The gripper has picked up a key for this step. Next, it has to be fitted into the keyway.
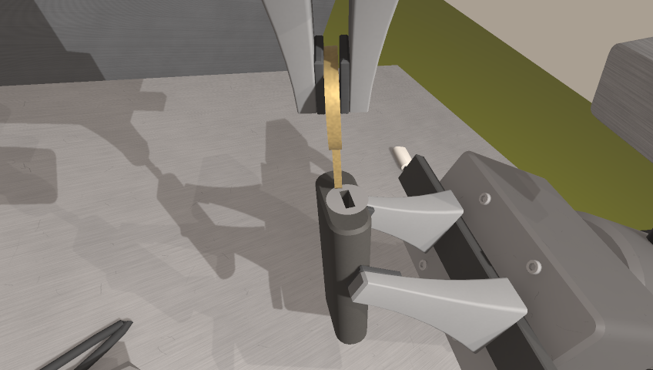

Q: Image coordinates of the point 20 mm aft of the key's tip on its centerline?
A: (335, 136)

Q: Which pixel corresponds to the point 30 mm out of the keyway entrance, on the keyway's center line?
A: (345, 113)

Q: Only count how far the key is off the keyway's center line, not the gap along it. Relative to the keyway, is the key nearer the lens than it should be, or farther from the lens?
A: Farther

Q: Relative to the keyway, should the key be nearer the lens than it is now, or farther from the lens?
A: Nearer

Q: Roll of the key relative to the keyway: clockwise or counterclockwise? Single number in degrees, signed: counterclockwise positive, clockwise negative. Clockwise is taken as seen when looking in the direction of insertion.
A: -14

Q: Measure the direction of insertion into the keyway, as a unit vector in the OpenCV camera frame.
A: [0.05, 0.73, 0.69]

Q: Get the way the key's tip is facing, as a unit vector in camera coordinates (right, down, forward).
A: [0.06, 0.67, 0.74]

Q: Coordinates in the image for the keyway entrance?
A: (347, 199)

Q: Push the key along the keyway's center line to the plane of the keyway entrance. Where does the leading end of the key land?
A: (338, 188)

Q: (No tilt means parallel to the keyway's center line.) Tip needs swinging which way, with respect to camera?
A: Toward the camera.

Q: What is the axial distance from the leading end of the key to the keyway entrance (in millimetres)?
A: 1.1

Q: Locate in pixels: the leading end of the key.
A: (338, 186)
